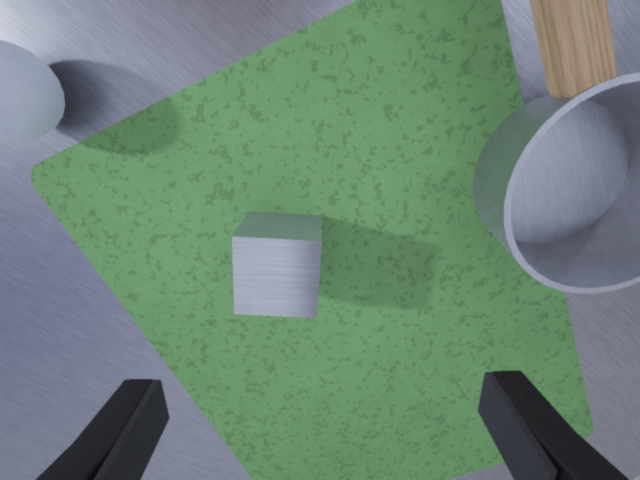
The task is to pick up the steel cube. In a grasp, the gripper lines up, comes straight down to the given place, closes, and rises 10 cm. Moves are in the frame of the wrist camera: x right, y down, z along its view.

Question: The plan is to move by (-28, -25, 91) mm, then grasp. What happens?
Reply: It's held firmly, and lifts cleanly.

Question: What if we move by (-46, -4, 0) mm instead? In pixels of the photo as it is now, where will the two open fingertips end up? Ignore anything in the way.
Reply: (21, 385) and (335, 377)

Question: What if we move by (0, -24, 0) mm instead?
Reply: (164, 323) and (479, 316)
